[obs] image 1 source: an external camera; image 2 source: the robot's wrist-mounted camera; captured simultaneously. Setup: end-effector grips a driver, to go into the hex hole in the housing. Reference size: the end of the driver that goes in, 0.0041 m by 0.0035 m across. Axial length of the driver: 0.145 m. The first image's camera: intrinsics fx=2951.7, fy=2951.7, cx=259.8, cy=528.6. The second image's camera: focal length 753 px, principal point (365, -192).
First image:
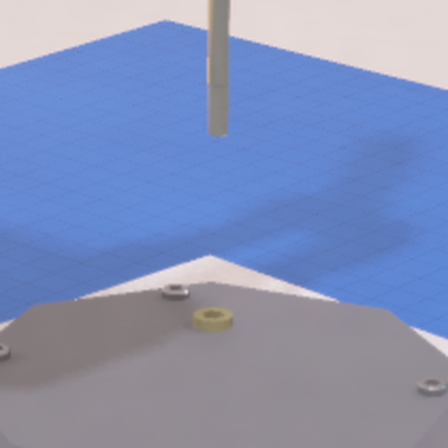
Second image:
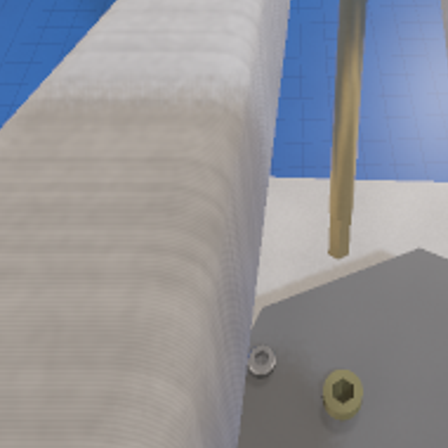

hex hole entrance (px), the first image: (213, 314)
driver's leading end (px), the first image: (218, 134)
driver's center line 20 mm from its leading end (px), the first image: (218, 29)
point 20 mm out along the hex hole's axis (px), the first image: (214, 214)
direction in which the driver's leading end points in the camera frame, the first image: [-0.01, 0.91, 0.42]
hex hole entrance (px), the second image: (343, 390)
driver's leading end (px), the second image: (338, 249)
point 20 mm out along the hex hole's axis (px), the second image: (349, 322)
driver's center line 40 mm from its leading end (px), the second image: (349, 70)
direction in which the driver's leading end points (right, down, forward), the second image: [-0.05, 0.91, 0.41]
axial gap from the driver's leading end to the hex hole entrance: 34 mm
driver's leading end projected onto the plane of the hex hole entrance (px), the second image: (329, 371)
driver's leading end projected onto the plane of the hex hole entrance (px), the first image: (215, 306)
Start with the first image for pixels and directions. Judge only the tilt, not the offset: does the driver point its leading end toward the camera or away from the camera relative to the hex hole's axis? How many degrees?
0°
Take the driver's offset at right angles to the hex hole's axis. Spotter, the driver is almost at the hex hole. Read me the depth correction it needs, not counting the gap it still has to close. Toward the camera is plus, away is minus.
+4 mm
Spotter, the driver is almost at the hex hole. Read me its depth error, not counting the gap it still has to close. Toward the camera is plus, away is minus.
-4 mm
